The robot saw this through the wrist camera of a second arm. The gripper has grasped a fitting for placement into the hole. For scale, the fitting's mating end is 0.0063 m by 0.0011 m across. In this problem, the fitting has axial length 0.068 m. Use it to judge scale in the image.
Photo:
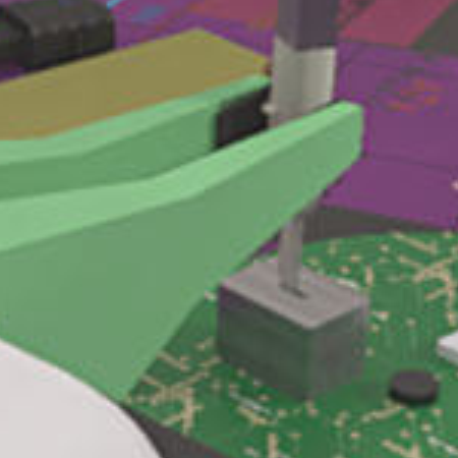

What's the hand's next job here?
Twist the fitting 23° counterclockwise, as seen from its tail end. Move the fitting 1.1 mm right and 6.7 mm away from the camera. Then push it straight in.

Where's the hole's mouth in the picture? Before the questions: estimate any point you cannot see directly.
(293, 290)

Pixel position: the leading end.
(286, 284)

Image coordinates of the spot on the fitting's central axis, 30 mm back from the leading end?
(301, 87)

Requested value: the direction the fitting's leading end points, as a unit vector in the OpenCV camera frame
[0.01, 0.83, 0.56]

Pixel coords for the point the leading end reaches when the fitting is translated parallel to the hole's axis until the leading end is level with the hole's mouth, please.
(284, 311)
